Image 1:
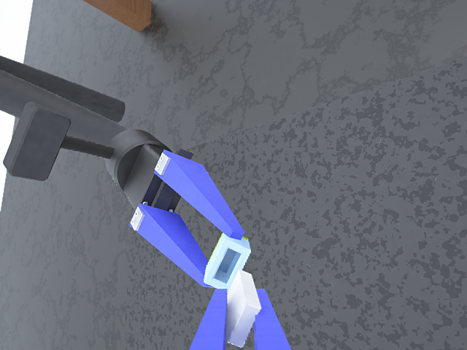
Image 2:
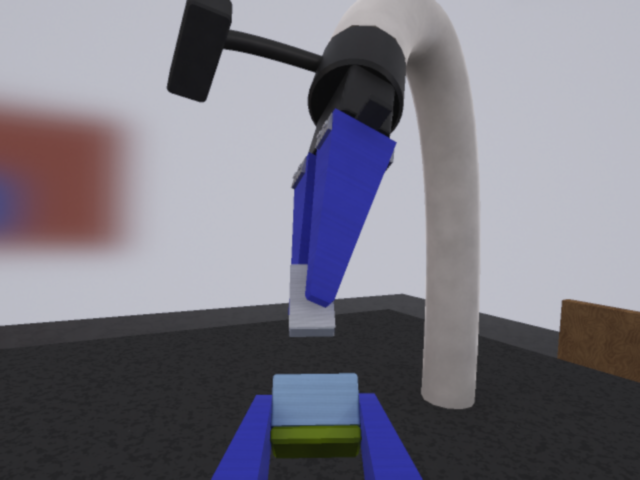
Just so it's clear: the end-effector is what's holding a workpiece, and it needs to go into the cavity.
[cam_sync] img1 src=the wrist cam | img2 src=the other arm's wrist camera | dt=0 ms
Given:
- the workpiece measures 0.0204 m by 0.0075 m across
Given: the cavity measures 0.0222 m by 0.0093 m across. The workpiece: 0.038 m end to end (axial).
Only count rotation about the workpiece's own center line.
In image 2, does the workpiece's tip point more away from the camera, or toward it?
Toward

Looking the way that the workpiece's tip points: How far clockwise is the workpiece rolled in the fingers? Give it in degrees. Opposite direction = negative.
+25

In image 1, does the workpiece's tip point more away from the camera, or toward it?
Away
